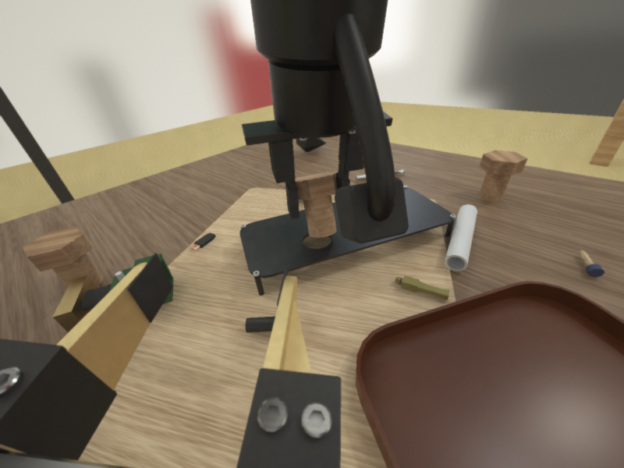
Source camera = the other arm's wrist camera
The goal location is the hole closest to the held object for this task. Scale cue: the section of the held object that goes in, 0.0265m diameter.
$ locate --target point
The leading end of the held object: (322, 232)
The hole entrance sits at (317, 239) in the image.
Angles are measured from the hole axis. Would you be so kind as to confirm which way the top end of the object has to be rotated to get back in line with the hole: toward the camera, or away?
Toward

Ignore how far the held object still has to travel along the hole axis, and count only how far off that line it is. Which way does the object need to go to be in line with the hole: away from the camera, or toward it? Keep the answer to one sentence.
It needs to go toward the camera.

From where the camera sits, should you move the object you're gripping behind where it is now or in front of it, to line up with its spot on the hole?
In front

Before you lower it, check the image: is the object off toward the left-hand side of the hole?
No

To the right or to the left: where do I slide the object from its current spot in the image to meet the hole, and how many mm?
To the left, 6.1 mm

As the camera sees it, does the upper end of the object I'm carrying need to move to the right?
Yes

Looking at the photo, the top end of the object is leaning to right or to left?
left
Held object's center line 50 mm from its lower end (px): (314, 180)
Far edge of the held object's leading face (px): (322, 228)
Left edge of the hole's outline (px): (302, 240)
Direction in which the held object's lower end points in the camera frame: [0.17, 0.94, 0.30]
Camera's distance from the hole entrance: 25.5 cm
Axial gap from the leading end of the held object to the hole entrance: 5.9 mm
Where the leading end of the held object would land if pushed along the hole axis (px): (323, 237)
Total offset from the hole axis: 6.9 mm
